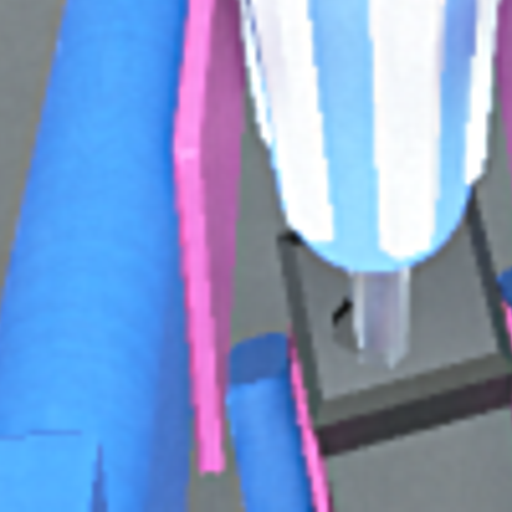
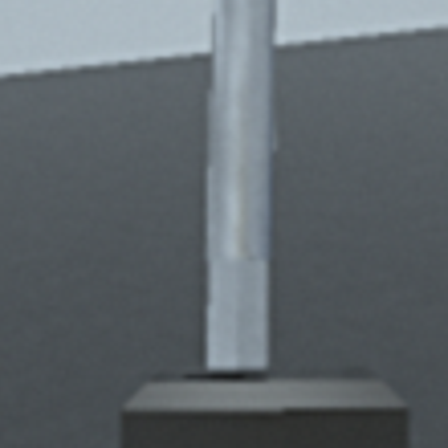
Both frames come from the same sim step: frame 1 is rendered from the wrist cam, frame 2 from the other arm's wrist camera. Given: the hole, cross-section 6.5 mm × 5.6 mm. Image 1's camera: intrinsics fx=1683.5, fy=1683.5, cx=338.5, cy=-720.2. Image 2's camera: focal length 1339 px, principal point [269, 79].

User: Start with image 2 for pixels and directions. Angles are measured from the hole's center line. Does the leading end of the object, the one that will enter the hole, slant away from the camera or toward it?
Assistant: toward
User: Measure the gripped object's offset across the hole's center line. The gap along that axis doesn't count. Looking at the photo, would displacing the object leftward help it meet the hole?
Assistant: Yes
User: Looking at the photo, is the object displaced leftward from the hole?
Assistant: No
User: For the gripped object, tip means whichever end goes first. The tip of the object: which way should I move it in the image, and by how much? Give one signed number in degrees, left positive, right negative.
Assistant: -2°
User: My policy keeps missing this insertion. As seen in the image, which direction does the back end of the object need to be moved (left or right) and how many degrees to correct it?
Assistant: Left, 2 degrees
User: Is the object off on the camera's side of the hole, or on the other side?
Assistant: the camera's side
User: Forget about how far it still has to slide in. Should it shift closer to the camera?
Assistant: No
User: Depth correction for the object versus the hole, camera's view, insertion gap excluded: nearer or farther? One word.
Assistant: farther
